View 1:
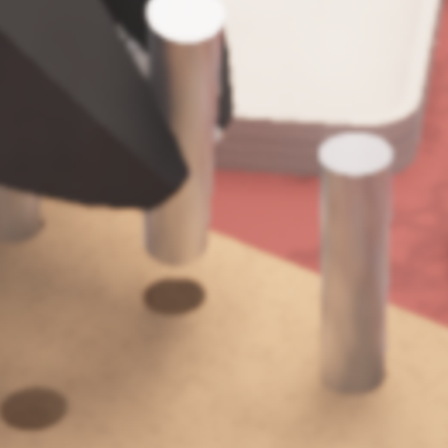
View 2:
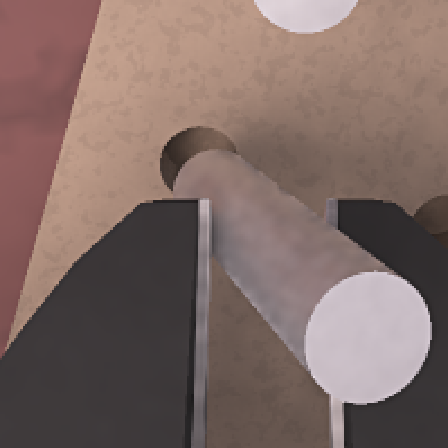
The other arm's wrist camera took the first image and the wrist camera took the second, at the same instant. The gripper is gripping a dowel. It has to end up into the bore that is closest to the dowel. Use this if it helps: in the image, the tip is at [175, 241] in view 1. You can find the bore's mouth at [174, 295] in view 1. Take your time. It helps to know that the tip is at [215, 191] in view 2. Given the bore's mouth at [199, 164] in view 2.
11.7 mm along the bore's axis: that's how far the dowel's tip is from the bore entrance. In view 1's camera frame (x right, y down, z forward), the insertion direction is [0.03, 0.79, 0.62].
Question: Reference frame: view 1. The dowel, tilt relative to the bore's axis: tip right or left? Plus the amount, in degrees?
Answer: Left, 3.5°
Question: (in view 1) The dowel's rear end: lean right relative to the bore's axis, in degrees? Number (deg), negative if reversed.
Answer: 3.5
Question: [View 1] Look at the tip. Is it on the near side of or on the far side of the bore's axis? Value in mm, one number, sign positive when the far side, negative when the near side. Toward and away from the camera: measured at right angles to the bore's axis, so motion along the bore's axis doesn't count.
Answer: -2
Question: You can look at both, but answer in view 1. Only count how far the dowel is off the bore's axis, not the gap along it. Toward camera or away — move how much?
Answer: 2 mm away from the camera.
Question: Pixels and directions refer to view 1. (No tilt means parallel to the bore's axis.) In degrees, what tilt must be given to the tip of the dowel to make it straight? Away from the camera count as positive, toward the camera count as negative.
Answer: -15.8°
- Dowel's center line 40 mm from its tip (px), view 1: [184, 53]
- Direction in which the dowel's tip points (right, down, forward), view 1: [-0.04, 0.59, 0.81]
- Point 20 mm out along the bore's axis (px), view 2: [198, 233]
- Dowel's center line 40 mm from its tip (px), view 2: [333, 304]
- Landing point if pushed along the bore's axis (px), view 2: [214, 154]
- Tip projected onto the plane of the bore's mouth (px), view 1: [178, 304]
